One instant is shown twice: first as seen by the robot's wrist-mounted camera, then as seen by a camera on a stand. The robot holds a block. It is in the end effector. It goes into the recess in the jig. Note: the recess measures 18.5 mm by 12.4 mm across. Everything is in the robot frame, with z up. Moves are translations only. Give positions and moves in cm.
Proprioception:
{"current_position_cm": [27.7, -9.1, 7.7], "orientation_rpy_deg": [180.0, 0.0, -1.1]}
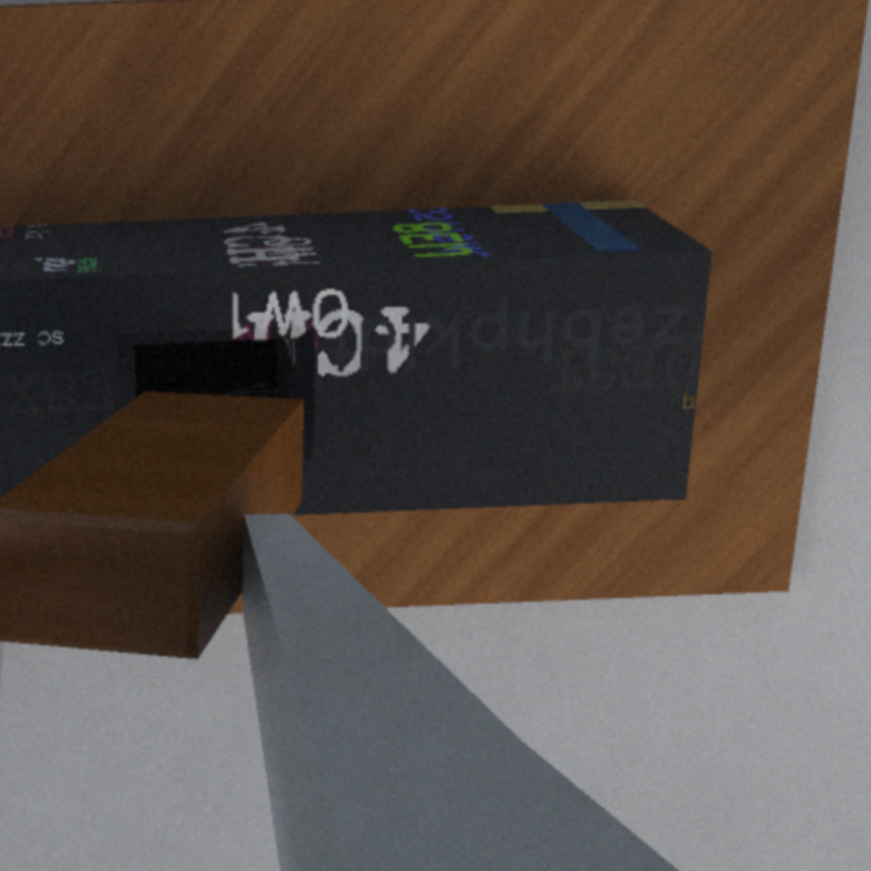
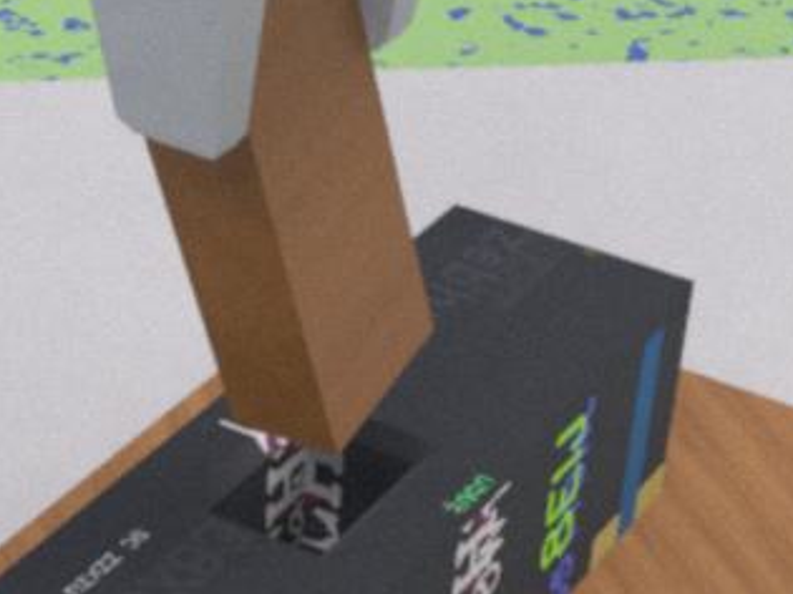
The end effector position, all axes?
[27.7, -9.1, 7.7]
